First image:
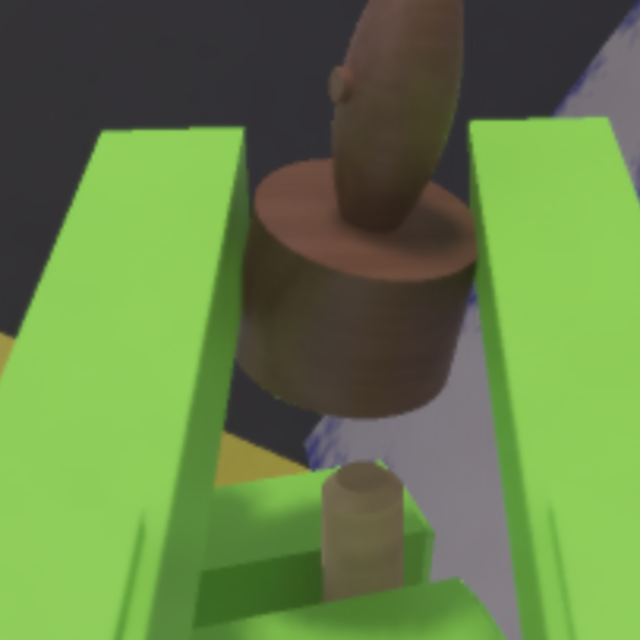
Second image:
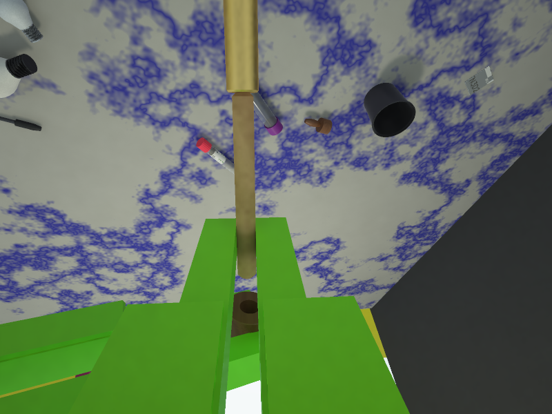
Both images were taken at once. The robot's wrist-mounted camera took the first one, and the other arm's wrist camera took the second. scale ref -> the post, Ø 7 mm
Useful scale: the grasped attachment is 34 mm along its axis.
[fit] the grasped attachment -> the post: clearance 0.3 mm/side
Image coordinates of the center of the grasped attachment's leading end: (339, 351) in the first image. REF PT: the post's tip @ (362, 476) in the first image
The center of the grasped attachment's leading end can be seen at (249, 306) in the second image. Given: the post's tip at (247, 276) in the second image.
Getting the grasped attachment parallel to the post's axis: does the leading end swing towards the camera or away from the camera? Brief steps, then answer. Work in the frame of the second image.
Leading end at (249, 306)
10 mm back along its center line: (246, 326)
If it were straight, that would be at (250, 329)
The difference has a component of 2.6 px away from the camera
At about 1.57 px/mm, that's 2.6 / 1.57 = 1.7 mm
Its rear end leans asin(1.7 / 10) = 10° that way, so its leading end points towards the camera
Answer: Away
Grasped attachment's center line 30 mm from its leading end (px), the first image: (414, 18)
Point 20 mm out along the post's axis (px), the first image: (361, 265)
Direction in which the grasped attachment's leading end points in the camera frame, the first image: [-0.22, 0.89, 0.39]
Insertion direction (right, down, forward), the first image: [-0.02, 0.94, 0.35]
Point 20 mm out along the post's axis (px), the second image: (248, 321)
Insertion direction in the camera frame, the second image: [0.00, -0.96, -0.27]
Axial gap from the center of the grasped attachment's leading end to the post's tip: 12.1 mm
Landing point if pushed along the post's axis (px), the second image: (248, 278)
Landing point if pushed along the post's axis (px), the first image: (341, 476)
